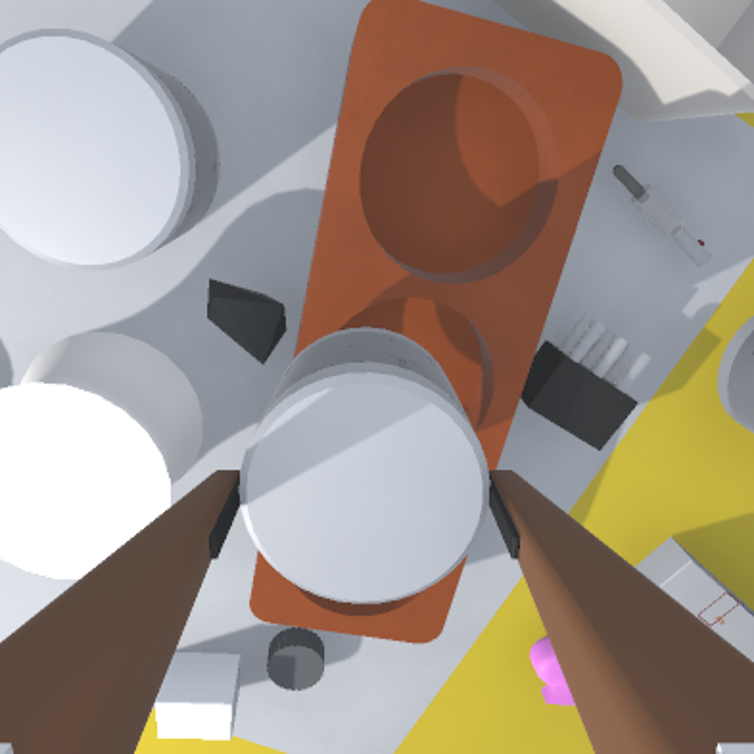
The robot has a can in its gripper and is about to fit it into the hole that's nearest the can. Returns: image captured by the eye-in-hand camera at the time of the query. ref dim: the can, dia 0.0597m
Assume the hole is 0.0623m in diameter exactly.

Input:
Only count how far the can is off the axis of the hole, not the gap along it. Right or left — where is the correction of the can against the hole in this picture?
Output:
Right

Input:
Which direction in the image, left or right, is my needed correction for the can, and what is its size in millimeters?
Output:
Right, 16.3 mm

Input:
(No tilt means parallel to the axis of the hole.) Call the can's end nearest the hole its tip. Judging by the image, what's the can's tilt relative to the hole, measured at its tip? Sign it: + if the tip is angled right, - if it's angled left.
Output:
2°

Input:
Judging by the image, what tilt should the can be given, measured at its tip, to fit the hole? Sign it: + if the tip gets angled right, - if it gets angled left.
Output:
-2°

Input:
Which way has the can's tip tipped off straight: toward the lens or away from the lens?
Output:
Away from the lens, by 5°.

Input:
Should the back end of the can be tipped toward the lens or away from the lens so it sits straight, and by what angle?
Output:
Away from the lens, 5°

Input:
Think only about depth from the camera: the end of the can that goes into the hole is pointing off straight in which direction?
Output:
Away from the camera
